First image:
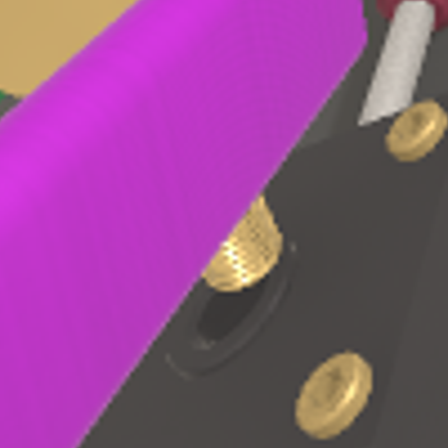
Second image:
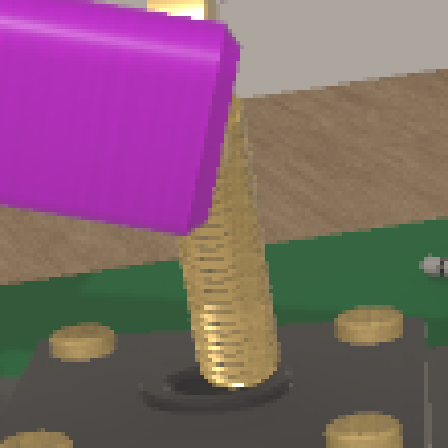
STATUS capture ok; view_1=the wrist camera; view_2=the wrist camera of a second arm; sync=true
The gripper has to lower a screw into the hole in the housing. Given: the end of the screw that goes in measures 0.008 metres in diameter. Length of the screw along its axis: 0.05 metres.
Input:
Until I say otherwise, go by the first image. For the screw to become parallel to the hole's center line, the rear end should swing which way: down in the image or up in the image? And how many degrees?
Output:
13 degrees down

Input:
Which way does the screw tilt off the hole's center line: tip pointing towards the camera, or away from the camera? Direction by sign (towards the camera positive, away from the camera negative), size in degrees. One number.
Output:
-20

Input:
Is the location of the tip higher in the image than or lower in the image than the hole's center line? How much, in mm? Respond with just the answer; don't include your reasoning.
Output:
3.7 mm higher
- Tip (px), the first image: (243, 258)
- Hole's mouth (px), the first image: (228, 299)
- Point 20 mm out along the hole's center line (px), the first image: (92, 194)
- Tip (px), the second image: (239, 363)
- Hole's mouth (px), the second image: (214, 379)
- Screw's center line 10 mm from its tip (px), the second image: (227, 283)
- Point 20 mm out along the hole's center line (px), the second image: (198, 180)
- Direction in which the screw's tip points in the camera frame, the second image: [0.20, 0.72, 0.66]
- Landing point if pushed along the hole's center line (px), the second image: (241, 385)
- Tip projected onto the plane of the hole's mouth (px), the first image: (257, 268)

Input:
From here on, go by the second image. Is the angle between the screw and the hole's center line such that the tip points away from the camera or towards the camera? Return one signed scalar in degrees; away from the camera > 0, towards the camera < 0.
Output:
+24

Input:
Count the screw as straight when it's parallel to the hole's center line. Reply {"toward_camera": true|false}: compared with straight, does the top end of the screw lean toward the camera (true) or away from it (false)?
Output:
{"toward_camera": true}

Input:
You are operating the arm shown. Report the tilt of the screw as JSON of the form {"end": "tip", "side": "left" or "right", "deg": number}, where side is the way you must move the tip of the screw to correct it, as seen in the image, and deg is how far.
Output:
{"end": "tip", "side": "left", "deg": 4}

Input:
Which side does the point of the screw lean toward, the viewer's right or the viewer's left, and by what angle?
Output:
The viewer's right, 4°
